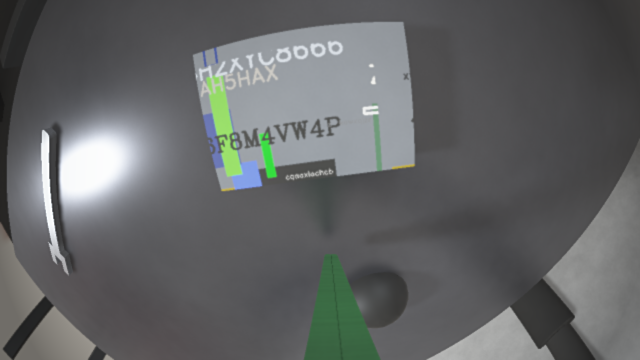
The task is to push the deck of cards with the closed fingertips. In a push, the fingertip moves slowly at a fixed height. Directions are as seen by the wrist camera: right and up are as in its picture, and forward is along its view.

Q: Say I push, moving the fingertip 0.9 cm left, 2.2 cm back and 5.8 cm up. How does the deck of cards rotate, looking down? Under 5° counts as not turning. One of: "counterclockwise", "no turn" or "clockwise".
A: no turn
